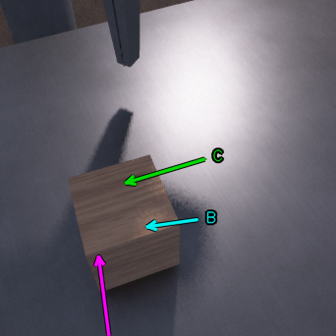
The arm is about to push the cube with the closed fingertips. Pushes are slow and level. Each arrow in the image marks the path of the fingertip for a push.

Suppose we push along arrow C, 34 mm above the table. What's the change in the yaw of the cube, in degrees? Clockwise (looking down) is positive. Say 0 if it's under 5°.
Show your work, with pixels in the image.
The push goes from [204, 159] to [126, 182].
In the image, it goes mostly left.
The center of mass is at [125, 222]. Projected to the push's height, it's at [123, 214].
The push's line passes above the center of mass.
Pushing left, above the center of mass, turns it counterclockwise.
Answer: -32
